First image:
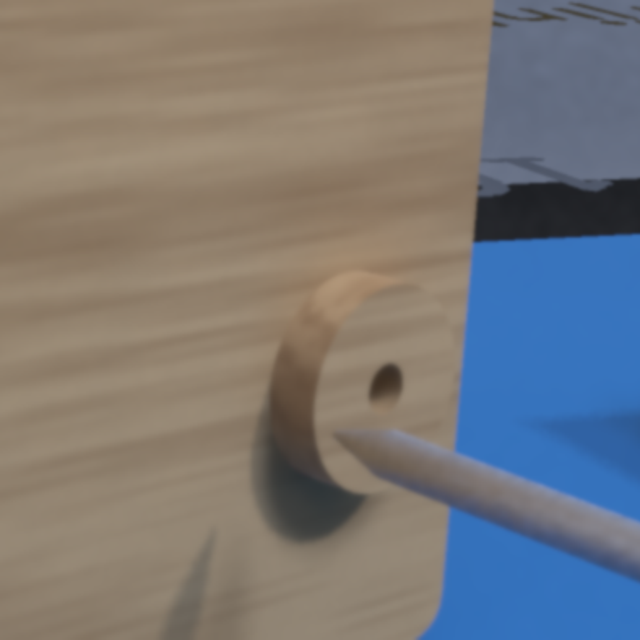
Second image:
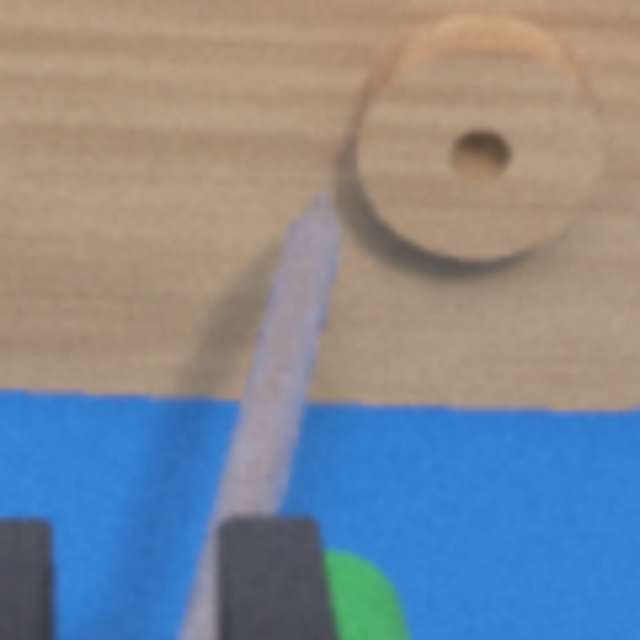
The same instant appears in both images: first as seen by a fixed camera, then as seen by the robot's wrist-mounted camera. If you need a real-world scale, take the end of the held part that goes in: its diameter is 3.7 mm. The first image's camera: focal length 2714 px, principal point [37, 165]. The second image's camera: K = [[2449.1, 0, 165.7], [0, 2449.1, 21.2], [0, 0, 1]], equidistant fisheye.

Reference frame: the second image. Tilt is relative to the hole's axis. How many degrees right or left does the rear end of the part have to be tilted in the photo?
6° right.

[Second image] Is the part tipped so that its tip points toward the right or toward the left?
Its tip points toward the right.

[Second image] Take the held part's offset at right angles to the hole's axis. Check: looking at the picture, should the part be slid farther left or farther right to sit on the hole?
Farther right
